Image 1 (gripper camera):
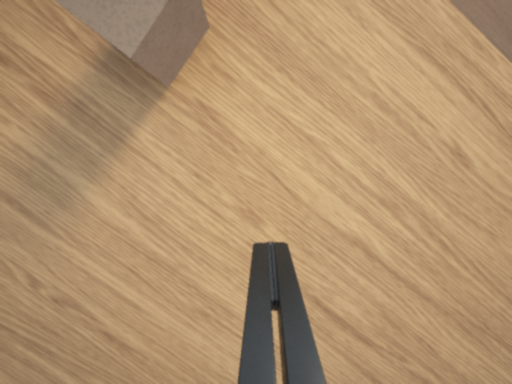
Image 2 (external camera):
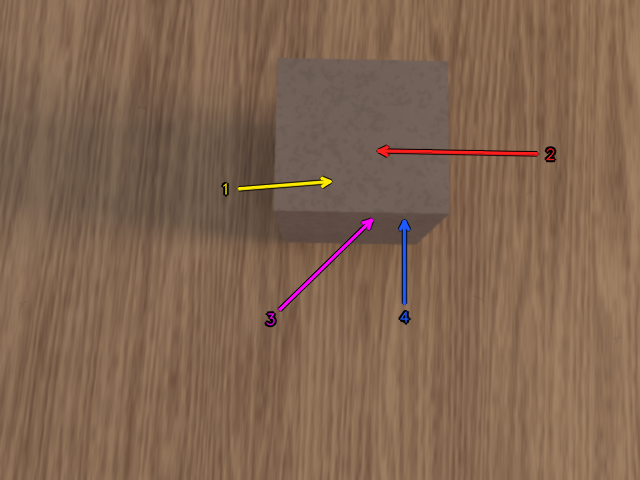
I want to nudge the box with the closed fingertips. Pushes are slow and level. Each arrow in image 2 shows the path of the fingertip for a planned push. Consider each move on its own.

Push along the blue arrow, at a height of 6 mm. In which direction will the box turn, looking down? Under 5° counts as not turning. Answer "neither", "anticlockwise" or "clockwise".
anticlockwise

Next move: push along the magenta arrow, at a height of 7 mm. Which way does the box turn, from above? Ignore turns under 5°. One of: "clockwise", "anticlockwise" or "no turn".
anticlockwise
